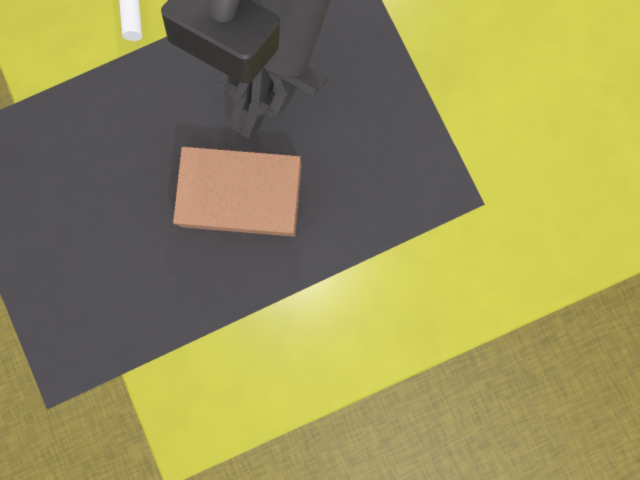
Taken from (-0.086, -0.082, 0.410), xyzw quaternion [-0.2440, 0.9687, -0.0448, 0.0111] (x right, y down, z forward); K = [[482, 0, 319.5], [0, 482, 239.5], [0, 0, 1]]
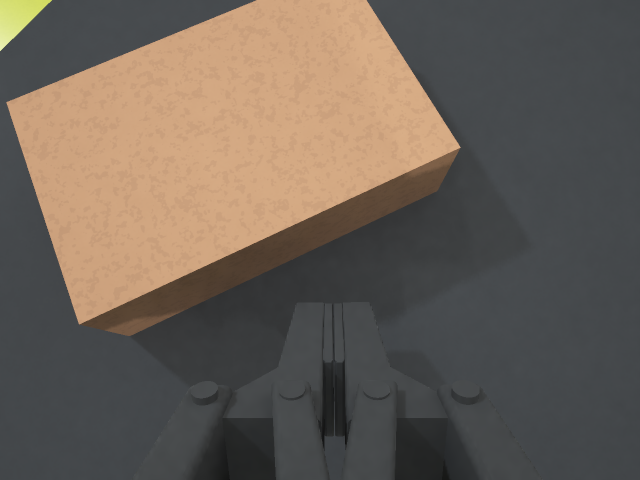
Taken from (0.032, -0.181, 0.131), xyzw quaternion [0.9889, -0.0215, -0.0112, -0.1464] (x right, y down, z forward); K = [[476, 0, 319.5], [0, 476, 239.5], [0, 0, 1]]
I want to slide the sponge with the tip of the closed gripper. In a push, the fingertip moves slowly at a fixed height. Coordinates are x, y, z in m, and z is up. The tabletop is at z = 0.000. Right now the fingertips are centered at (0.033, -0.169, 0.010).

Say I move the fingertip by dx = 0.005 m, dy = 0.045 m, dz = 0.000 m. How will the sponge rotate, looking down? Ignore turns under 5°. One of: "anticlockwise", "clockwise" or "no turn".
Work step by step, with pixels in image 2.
The push goes from (333, 337) to (344, 172).
In image 2, it goes mostly up.
The center of mass is at (237, 149). Projected to the push's height, it's at (239, 156).
The push's line passes right of the center of mass.
Pushing up, right of the center of mass, turns it counterclockwise.
Answer: anticlockwise
